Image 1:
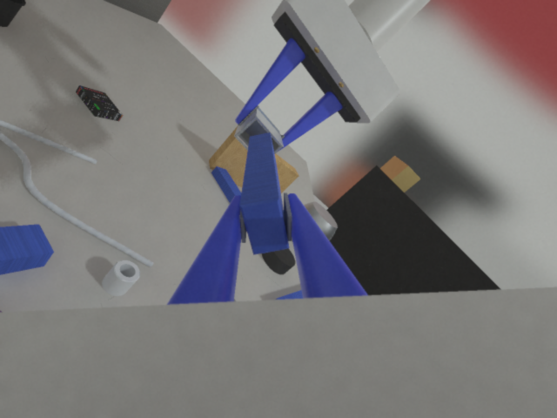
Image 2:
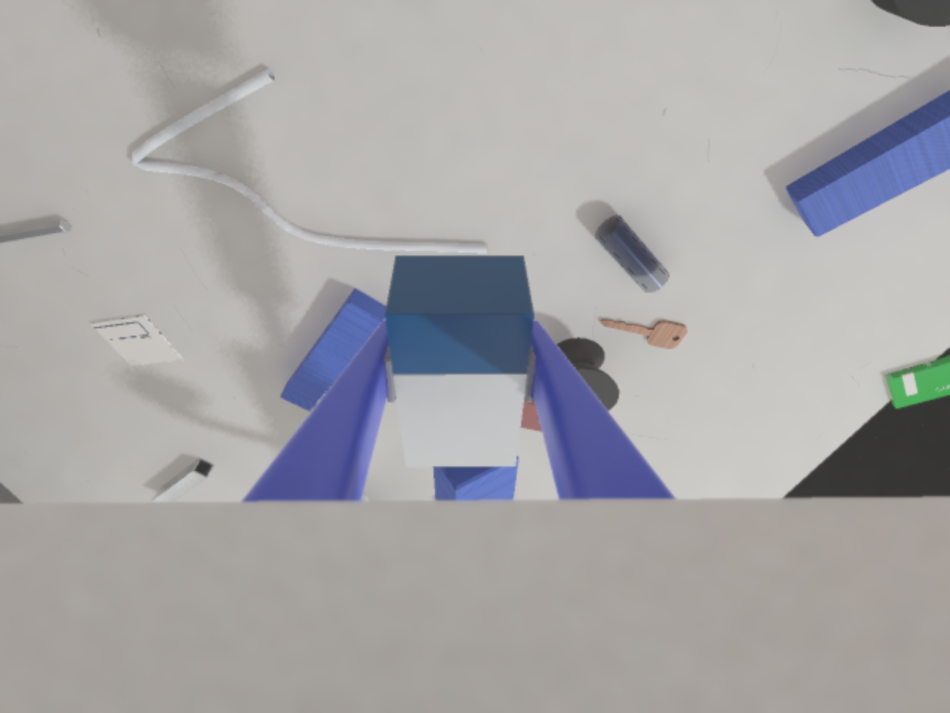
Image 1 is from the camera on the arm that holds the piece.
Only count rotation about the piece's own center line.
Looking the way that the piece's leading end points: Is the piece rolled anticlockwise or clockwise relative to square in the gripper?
anticlockwise
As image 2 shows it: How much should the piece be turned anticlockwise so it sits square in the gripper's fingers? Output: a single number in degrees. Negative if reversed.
10
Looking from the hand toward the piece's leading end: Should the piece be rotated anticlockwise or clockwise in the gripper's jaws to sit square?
clockwise
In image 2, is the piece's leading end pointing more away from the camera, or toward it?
toward
